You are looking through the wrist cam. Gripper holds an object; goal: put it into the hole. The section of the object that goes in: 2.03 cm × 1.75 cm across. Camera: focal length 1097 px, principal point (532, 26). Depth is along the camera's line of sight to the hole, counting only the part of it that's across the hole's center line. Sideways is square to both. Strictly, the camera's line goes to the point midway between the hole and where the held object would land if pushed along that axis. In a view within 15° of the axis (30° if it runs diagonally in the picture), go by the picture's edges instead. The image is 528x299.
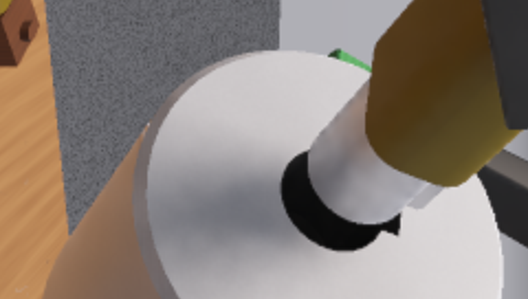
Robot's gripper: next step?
It's lined up and straight, so slide it straight in.

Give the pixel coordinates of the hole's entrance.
(334, 198)

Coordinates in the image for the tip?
(356, 175)

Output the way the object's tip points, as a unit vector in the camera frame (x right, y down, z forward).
[-0.57, 0.56, 0.60]

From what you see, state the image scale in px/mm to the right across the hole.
6.2

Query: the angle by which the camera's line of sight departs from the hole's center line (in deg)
40

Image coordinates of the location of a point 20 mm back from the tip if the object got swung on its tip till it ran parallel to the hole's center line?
(420, 109)

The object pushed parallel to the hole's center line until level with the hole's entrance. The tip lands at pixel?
(334, 198)

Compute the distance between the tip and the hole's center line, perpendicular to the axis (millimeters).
0.0
